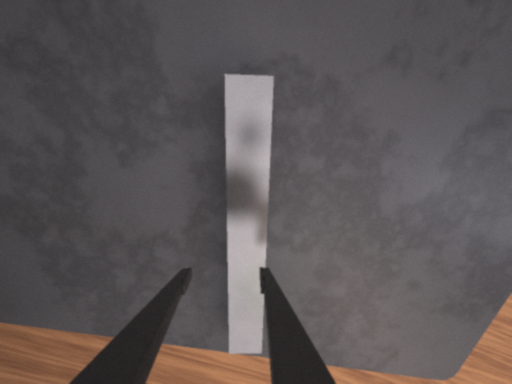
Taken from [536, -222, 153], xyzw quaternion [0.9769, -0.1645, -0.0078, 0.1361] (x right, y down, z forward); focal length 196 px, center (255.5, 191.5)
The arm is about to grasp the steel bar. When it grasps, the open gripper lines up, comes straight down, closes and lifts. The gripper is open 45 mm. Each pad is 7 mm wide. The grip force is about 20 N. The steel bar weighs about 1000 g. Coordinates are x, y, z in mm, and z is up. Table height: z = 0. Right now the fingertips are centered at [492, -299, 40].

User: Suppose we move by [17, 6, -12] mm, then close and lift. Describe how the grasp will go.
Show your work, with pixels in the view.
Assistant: Open fingertips: [215, 247] and [278, 247]
Their height above the table: 28 mm
Way in: clear.
Between the pads: nothing. They close 8 mm short of it.
Answer: The fingers miss it, and close on air.

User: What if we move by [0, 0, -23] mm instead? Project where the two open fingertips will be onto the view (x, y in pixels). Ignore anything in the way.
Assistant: [200, 252] and [258, 252]

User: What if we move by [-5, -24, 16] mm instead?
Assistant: [193, 321] and [265, 320]

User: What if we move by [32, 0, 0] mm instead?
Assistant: [236, 257] and [304, 257]

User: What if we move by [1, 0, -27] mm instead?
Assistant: [202, 249] and [258, 248]

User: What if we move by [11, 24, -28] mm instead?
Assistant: [203, 218] and [261, 218]

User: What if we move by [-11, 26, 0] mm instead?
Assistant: [159, 244] and [230, 244]

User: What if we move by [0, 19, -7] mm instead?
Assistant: [183, 242] and [250, 242]
